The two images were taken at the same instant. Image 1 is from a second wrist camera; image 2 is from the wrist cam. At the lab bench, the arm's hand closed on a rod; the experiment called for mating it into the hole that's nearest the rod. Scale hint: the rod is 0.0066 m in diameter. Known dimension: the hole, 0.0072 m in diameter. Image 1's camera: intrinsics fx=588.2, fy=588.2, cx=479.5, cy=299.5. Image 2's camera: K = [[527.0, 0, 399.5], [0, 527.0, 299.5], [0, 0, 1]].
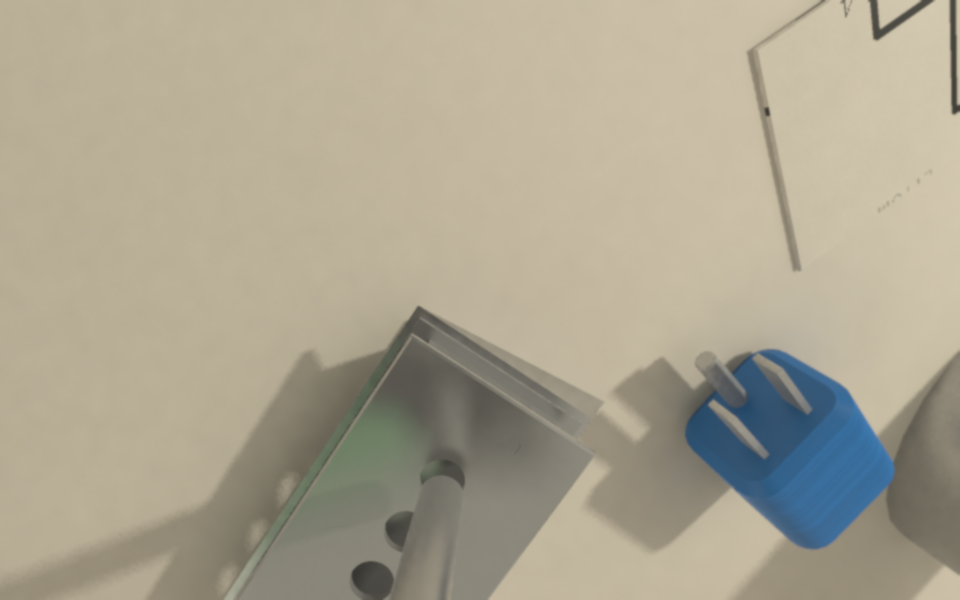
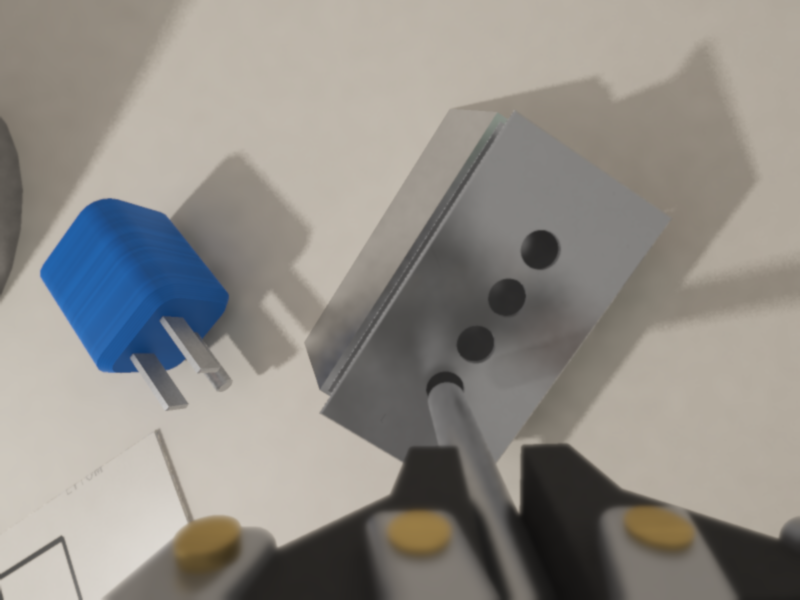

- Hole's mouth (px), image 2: (445, 389)
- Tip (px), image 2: (446, 400)
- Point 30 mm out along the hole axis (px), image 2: (465, 468)
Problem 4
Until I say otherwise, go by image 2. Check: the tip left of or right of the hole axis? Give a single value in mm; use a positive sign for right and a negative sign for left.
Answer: -0.2
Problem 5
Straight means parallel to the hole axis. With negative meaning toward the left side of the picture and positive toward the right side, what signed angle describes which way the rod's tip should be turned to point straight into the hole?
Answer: +2°
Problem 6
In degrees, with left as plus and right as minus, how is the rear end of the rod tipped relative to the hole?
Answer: -2°
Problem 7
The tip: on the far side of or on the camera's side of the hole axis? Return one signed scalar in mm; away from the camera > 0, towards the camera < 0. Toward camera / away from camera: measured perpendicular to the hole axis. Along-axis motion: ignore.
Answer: 0.1
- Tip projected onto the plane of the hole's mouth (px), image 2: (444, 390)
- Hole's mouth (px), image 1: (442, 481)
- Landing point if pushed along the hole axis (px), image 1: (443, 480)
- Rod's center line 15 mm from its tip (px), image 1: (428, 556)
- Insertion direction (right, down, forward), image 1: [0.00, -0.16, 0.99]
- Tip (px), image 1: (441, 496)
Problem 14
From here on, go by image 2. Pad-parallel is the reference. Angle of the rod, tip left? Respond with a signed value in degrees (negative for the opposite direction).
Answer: 2
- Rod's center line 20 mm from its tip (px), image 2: (464, 451)
